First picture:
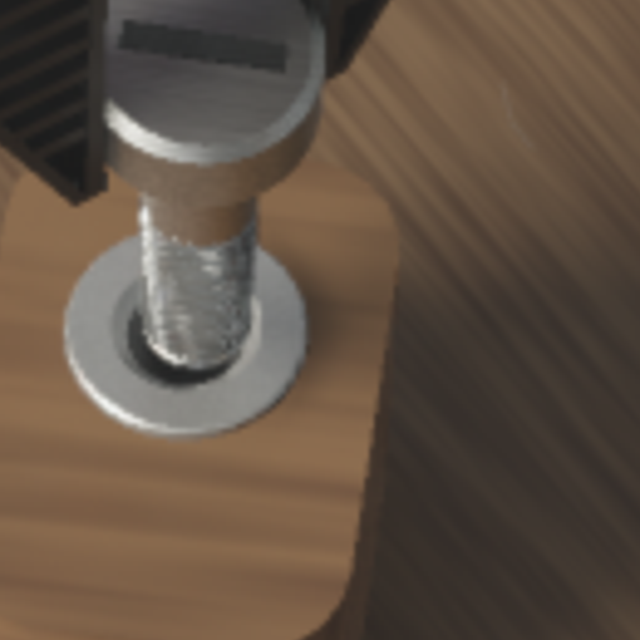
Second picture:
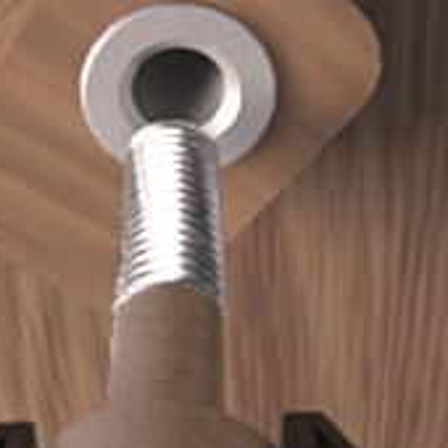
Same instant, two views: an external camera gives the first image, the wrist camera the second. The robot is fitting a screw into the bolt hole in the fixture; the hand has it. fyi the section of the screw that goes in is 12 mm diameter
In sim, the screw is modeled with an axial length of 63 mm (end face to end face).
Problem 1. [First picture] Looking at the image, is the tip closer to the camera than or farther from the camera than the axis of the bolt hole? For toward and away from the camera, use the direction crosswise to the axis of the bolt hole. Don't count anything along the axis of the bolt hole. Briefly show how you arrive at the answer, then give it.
The first picture: tip at (197, 317), bolt hole at (186, 326)
The second picture: tip at (173, 156), bolt hole at (179, 94)
Let g be the gap along the axis, d the offset away from the first picture's camera, and s the offset to the right in the first picture
s ≈ 1.2 mm
In the first picture it looks 0.8 mm out along the axis: 0.52 g + 0.85 d = 0.8
In the second picture it looks 7.9 mm out along the axis: 0.4 g - 0.75 d + 0.52 s = 7.9
Solving: g = 9.3 mm, d = -4.7 mm
=> closer

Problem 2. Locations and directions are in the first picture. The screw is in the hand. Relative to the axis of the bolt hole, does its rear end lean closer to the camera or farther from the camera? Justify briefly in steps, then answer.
If it were straight, the screw would be seen about 32° from end-on
It's seen about 23° from end-on
Its rear end leans 32 - 23 = 9° closer to the camera, so its tip points farther from the camera
=> closer

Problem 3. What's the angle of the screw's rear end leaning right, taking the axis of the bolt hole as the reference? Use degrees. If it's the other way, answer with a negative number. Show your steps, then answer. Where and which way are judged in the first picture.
Tip at (197, 317)
50 mm back along its center line: (201, 107)
If it were straight, that would be at (193, 41)
The difference has a component of 7.5 px right
At about 10.52 px/mm, that's 7.5 / 10.52 = 0.7 mm
Its rear end leans asin(0.7 / 50) = 1° that way, so its tip points left
=> 1

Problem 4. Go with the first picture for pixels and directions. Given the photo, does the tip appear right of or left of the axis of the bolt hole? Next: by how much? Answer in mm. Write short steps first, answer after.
Tip at (197, 317), bolt hole at (186, 326)
Gap along the axis ≈ 9.3 mm
Pushed straight in, it lands at (198, 363)
Its miss has a component of 11.0 px right
Scale that way ≈ 9.33 px/mm
Offset = 11.0 / 9.33 = 1.2 mm
=> right, 1.2 mm

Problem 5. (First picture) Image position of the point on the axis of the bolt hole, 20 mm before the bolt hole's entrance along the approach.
(184, 224)

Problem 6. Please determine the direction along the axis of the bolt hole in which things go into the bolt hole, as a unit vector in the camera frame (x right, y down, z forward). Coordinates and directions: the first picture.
[-0.03, 0.42, 0.90]

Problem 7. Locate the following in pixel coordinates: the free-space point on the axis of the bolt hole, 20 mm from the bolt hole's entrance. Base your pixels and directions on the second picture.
(187, 161)

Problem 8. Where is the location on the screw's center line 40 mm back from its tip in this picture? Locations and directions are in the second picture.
(167, 385)

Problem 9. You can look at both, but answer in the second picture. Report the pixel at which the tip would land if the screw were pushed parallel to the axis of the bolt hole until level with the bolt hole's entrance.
(170, 125)
